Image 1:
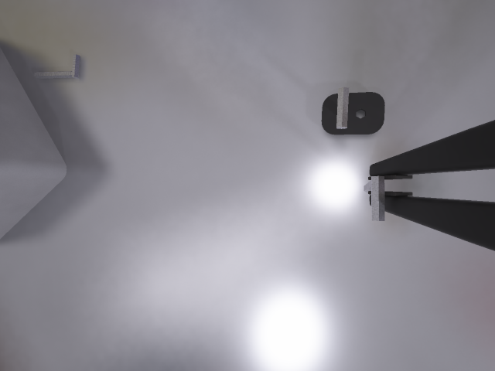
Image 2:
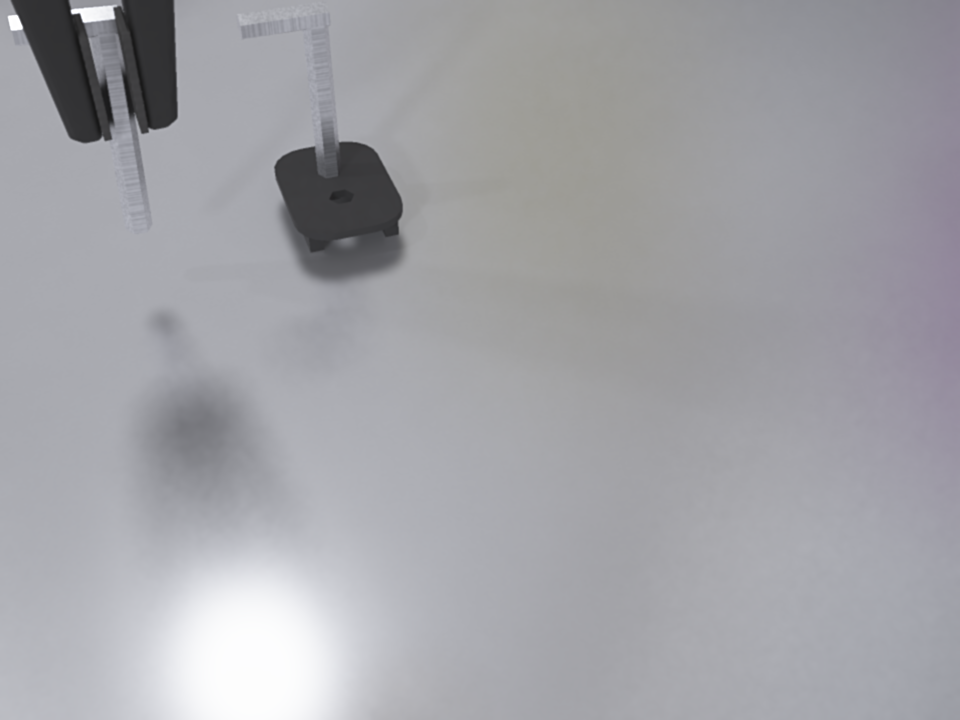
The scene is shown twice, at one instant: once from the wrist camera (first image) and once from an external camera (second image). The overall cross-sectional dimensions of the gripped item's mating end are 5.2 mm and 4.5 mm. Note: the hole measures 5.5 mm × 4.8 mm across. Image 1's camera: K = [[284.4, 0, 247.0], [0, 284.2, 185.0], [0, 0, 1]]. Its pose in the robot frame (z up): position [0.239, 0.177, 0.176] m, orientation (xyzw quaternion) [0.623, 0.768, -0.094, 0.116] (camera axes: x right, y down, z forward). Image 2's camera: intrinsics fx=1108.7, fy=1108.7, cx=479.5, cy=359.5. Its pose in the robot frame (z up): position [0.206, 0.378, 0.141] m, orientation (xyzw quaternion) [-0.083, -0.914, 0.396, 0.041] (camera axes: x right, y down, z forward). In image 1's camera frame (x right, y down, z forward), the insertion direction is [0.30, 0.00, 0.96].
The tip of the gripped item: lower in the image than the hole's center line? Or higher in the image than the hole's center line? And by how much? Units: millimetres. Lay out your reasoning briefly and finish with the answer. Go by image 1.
Lower end at x=368, y=188, hole at x=360, y=113
Gap along the axis ≈ 5.6 mm
Pushed straight in, it lands at x=367, y=188
Its miss has a component of 75.1 px down in the image
Scale that way ≈ 1.8 px/mm
Offset = 75.1 / 1.8 = 41.7 mm
Final answer: lower, 41.7 mm
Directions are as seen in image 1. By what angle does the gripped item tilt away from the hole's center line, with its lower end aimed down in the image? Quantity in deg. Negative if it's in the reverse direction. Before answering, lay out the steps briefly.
Lower end at x=368, y=188
30 mm back along its center line: x=374, y=185
If it were straight, that would be at x=375, y=189
The difference has a component of 4.2 px up in the image
At about 2.3 px/mm, that's 4.2 / 2.3 = 1.8 mm
Its top leans asin(1.8 / 30) = 3° that way, so its lower end points down in the image
Final answer: 3
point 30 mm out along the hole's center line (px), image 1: x=366, y=97
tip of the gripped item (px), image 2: x=139, y=227
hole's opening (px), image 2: x=341, y=196
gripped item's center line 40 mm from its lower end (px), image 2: x=105, y=33
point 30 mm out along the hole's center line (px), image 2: x=329, y=67
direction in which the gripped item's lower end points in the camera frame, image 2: [-0.06, 0.76, 0.65]
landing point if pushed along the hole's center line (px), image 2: x=144, y=250
